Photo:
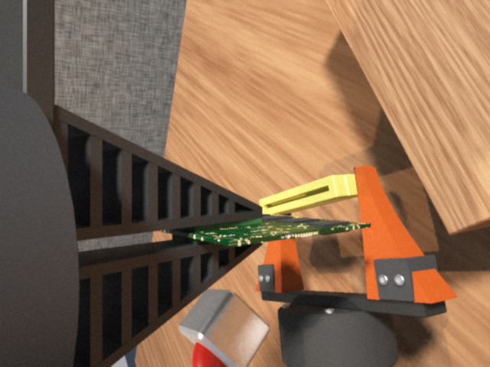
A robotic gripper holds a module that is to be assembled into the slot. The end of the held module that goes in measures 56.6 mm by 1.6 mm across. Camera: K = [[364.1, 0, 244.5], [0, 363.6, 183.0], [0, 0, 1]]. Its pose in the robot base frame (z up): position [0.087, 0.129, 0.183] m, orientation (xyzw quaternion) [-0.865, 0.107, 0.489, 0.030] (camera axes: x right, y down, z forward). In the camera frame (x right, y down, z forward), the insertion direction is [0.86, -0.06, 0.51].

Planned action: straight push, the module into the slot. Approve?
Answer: Not yet. Tilt the module's back end 2° down in the image and 9° away from the camera, pivoting on its leading end. Twist it 13° counterclockwise, as seen from its back end. Move the module 11.0 mm up in the image and 32.1 mm away from the camera. Then slide it straight in.

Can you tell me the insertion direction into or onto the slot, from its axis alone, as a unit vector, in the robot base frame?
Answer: [0.01, 0.00, -1.00]

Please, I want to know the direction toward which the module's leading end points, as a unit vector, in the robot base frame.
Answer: [-0.15, -0.02, -0.99]

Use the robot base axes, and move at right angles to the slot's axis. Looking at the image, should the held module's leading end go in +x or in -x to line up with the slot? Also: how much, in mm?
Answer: -x, 31.0 mm
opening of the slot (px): [292, 198]
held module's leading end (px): [312, 219]
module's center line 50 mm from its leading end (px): [219, 228]
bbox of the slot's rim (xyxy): [263, 184, 329, 209]
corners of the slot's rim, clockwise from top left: [263, 205], [328, 184], [329, 190], [263, 209]
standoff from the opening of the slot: 15.1 mm
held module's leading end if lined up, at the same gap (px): [268, 201]
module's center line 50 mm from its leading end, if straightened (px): [208, 234]
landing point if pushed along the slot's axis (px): [337, 215]
